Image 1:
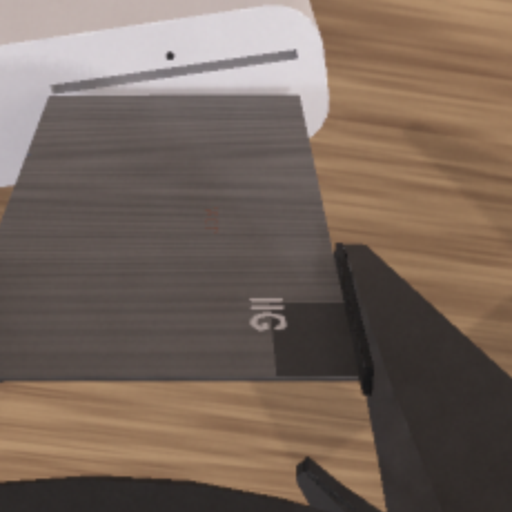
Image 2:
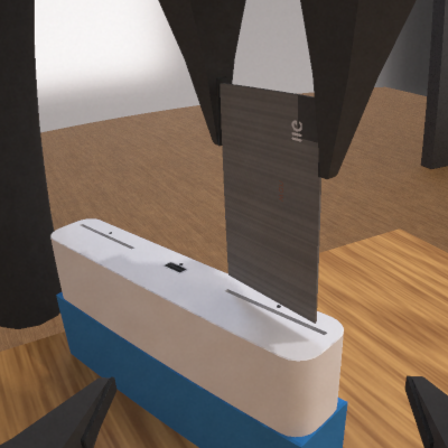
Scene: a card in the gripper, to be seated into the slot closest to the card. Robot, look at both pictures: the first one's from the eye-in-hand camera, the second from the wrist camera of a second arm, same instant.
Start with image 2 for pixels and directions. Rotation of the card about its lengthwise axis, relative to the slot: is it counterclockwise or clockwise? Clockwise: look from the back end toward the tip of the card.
clockwise

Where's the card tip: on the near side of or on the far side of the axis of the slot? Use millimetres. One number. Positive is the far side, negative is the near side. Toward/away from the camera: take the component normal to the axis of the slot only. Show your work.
Image 2: tip at (269, 297), slot at (272, 310)
Image 1: tip at (174, 96), slot at (173, 72)
Let g be the gap along the axis, d the offset away from image 2's camera, and s the offset to the right in image 2
s ≈ -1.6 mm
In image 2 it looks 5.5 mm out along the axis: 0.84 g + 0.54 d = 5.5
In image 1 it looks 5.2 mm out along the axis: 0.4 g - 0.55 d - 0.73 s = 5.2
Solving: g = 7.7 mm, d = -1.8 mm
=> -1.8

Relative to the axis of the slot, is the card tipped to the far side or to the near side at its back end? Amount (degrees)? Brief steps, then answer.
If it were straight, the card would be seen about 59° from end-on
It's seen about 59° from end-on
Its back end leans 59 - 59 = 0°
=> 0°

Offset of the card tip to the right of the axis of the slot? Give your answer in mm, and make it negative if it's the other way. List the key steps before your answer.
Tip at (269, 297), slot at (272, 310)
Gap along the axis ≈ 7.7 mm
Pushed straight in, it lands at (269, 313)
Its miss has a component of 3.6 px left
Scale that way ≈ 2.34 px/mm
Offset = 3.6 / 2.34 = 1.5 mm
=> -1.5
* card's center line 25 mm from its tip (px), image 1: (169, 152)
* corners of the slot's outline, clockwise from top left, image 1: (50, 85), (297, 48), (298, 59), (52, 94)
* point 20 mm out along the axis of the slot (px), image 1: (170, 111)
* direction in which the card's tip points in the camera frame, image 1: [0.01, -0.40, 0.92]
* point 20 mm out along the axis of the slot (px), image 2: (272, 269)
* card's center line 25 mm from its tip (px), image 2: (268, 243)
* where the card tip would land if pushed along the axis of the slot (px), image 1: (175, 81)
